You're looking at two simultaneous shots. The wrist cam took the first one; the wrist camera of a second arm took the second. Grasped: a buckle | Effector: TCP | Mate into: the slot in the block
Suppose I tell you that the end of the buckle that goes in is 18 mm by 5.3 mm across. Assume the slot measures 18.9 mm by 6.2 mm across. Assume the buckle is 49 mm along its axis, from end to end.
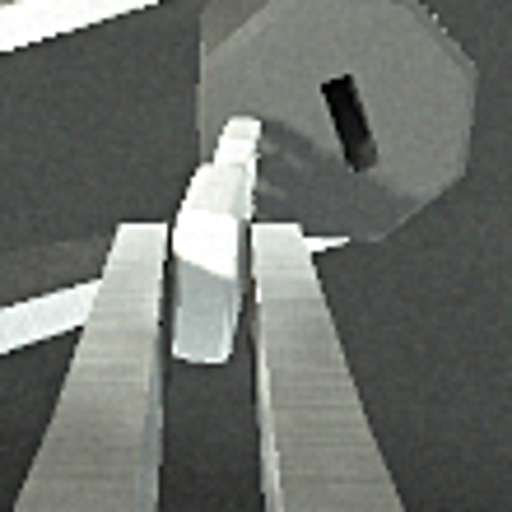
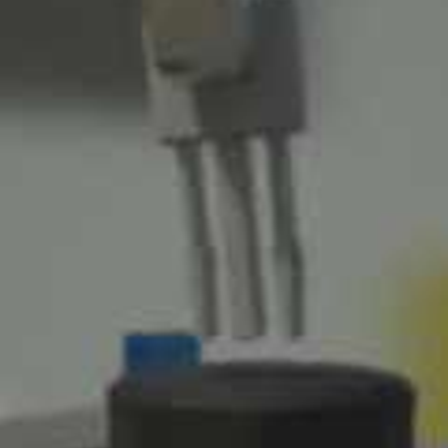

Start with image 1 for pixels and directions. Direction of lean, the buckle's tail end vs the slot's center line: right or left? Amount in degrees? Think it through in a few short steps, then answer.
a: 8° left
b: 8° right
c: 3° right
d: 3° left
Tip at (242, 162)
30 mm back along its center line: (220, 232)
If it were straight, that would be at (252, 240)
The difference has a component of 28.3 px left
At about 6.6 px/mm, that's 28.3 / 6.6 = 4.3 mm
Its tail end leans asin(4.3 / 30) = 8° that way, so its tip points right
Final answer: a

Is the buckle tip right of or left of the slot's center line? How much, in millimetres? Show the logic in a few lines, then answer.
Tip at (242, 162), slot at (351, 124)
Gap along the axis ≈ 7.8 mm
Pushed straight in, it lands at (240, 145)
Its miss has a component of 112.7 px left
Scale that way ≈ 5.43 px/mm
Offset = 112.7 / 5.43 = 20.8 mm
Final answer: Left, 20.8 mm

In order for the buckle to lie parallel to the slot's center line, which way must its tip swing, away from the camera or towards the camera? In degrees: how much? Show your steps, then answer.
Tip at (242, 162)
30 mm back along its center line: (220, 232)
If it were straight, that would be at (252, 240)
The difference has a component of 14.3 px towards the camera
At about 6.02 px/mm, that's 14.3 / 6.02 = 2.4 mm
Its tail end leans asin(2.4 / 30) = 5° that way, so its tip points away from the camera
Final answer: Towards, 5°

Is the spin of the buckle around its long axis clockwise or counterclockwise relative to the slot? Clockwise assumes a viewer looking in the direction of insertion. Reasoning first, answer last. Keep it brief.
Across its tip, its midline runs from (227, 160) to (257, 163)
Matched to the slot, that would run from (228, 166) to (256, 158)
So it's rolled about 22° clockwise
Final answer: Clockwise
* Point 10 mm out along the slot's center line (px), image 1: (359, 145)
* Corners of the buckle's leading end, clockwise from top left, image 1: (230, 117), (260, 120), (254, 206), (224, 202)
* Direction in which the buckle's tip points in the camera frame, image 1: [0.15, -0.24, 0.96]
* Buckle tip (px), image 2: (250, 337)
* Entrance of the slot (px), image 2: (268, 372)
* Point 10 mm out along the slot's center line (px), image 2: (268, 316)
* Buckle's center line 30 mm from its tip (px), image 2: (231, 138)
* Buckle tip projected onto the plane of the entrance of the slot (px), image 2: (250, 388)

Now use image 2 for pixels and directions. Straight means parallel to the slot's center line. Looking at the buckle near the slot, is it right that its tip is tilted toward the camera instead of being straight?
No

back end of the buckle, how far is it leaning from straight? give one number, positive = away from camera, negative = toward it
-8°
